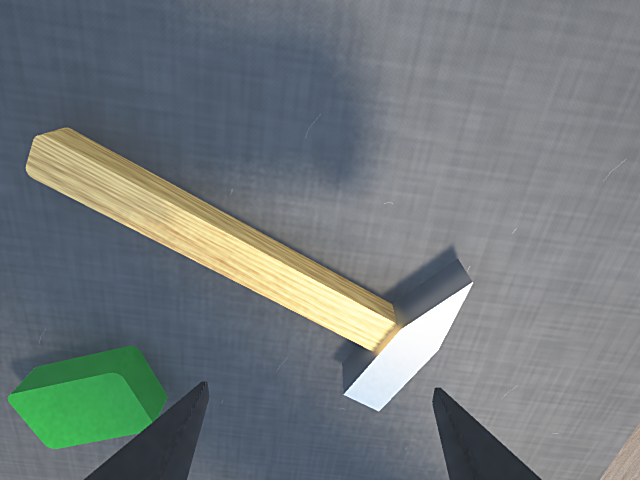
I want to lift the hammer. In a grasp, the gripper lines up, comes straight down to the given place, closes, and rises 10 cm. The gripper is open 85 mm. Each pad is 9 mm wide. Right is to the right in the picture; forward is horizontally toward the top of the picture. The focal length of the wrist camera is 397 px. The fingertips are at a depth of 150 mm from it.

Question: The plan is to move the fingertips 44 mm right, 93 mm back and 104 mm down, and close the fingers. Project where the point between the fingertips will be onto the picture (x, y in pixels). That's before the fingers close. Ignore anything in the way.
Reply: [384, 375]

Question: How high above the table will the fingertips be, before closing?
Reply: 7 mm

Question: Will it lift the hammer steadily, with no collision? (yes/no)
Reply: no

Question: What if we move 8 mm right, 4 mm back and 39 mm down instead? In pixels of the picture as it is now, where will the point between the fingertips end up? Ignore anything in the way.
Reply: [339, 334]

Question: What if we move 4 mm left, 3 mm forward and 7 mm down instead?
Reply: [311, 372]
